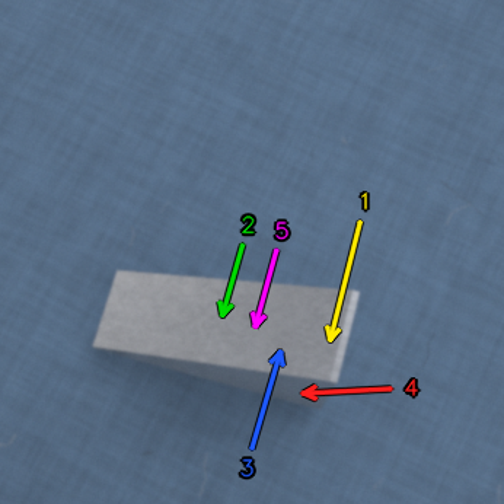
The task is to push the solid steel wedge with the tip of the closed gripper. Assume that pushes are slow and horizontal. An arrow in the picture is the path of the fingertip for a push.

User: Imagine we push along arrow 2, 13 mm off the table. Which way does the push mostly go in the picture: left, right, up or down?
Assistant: down

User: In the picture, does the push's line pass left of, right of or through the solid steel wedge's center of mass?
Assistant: Left of it

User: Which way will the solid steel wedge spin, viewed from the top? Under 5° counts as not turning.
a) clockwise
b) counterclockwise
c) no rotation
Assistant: b
